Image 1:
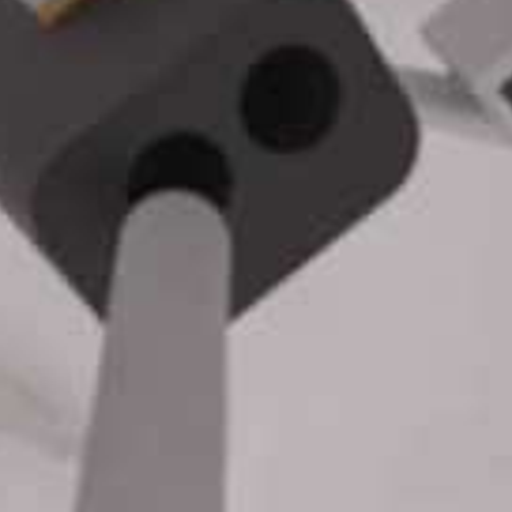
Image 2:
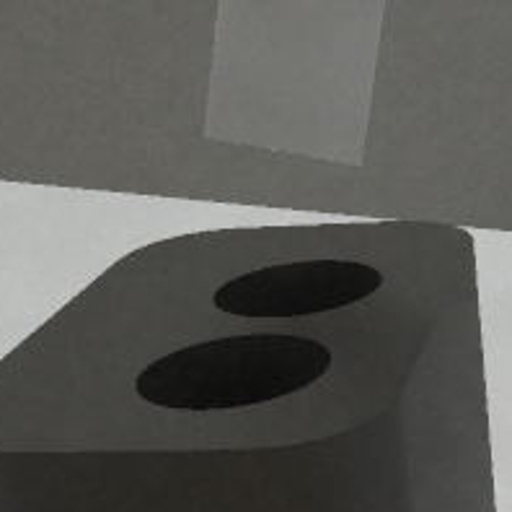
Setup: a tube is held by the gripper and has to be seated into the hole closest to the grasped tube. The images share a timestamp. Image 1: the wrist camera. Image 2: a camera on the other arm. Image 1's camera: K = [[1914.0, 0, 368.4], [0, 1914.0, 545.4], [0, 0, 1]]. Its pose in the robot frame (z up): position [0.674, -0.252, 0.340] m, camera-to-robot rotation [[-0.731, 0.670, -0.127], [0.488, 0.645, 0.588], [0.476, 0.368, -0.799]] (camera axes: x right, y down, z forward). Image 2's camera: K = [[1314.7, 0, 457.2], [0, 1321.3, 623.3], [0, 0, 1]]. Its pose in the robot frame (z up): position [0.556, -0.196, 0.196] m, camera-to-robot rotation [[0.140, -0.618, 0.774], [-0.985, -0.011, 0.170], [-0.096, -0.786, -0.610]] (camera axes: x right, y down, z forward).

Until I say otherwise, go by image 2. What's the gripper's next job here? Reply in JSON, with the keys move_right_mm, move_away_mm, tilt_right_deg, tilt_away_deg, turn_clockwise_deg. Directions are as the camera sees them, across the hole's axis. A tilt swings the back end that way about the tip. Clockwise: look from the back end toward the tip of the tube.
{"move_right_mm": -0.4, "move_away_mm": -4.7, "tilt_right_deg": -17, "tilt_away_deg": -12, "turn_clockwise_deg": 0}
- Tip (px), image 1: x=175, y=244
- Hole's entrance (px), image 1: x=180, y=186
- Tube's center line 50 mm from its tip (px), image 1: x=157, y=439
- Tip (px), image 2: x=283, y=152
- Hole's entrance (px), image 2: x=297, y=287
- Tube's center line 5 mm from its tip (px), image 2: x=293, y=73
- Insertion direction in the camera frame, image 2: [0.09, 0.84, 0.54]
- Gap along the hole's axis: 7.9 mm
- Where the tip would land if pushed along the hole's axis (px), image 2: x=300, y=266
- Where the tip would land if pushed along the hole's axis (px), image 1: x=150, y=221
